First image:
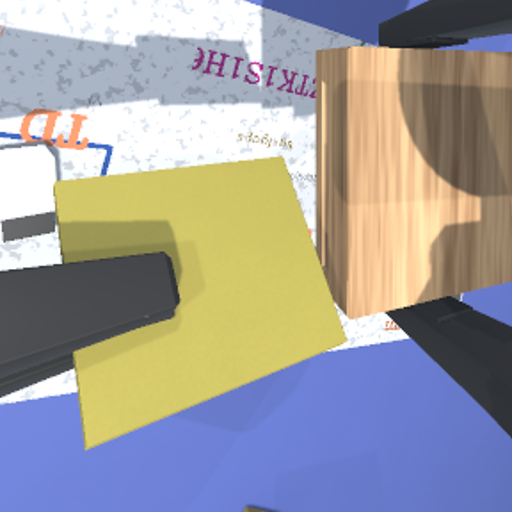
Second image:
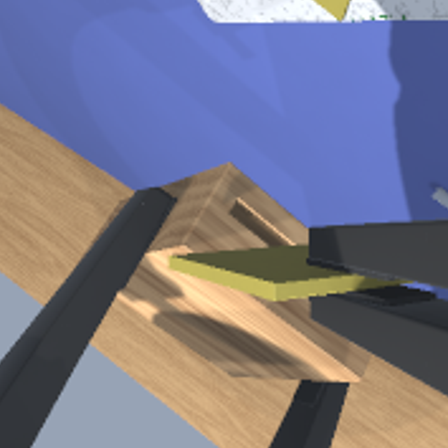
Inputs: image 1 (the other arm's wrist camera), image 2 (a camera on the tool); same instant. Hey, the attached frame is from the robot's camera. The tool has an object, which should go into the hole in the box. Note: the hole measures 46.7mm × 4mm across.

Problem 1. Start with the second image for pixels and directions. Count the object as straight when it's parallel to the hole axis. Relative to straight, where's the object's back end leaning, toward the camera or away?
It's leaning toward the camera.
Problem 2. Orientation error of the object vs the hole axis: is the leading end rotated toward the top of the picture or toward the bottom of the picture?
up
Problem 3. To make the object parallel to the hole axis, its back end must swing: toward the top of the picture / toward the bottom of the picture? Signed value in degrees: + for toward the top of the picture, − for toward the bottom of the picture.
10
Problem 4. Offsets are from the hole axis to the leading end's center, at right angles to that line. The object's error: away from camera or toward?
Toward the camera.
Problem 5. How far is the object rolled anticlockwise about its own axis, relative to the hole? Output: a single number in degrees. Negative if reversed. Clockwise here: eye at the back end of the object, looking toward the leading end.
39
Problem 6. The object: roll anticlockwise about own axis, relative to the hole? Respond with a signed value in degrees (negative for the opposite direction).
39
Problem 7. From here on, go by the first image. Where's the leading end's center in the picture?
(310, 243)
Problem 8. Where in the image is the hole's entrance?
(325, 176)
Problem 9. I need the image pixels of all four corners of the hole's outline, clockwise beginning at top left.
(322, 82), (328, 83), (327, 271), (322, 266)
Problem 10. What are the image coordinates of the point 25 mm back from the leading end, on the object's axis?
(200, 270)
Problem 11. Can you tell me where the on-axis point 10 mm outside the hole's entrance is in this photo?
(285, 180)
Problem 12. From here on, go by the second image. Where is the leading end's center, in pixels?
(264, 253)
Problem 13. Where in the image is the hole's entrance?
(302, 261)
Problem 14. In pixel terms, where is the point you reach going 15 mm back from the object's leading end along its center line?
(297, 260)
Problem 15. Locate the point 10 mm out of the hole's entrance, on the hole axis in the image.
(327, 257)
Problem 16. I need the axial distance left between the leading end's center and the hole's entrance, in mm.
6 mm
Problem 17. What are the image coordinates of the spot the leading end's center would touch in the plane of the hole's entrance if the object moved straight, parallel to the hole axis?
(249, 256)
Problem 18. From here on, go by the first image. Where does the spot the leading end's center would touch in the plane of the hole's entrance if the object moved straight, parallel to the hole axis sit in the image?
(335, 239)
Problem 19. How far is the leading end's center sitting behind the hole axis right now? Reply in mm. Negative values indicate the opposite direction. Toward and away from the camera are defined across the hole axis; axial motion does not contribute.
-4
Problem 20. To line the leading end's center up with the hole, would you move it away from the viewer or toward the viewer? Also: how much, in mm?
away, 4 mm
